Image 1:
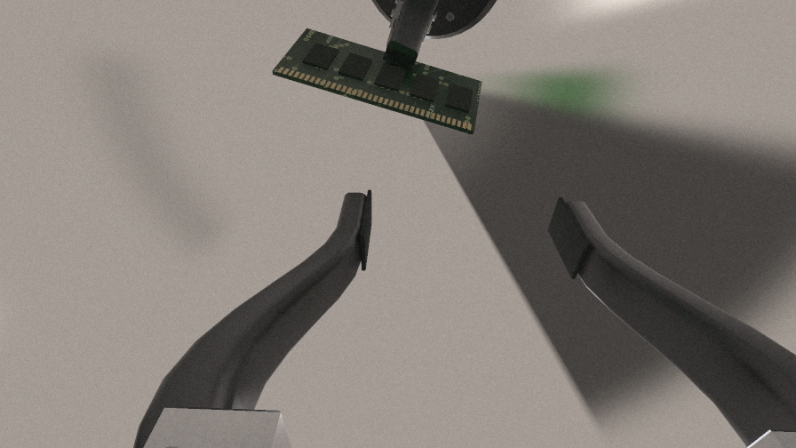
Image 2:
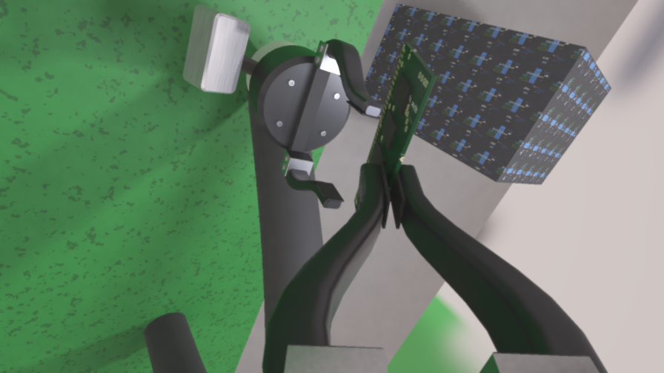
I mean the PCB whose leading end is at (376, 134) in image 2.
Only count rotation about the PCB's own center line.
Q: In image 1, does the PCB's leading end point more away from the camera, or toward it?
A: Toward
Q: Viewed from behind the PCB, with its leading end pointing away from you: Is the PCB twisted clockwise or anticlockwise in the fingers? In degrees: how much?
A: 9 degrees clockwise
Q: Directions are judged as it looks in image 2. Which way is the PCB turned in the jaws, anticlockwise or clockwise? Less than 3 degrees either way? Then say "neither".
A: Clockwise
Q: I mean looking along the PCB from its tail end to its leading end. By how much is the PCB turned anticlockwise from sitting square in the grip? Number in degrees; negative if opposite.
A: -9
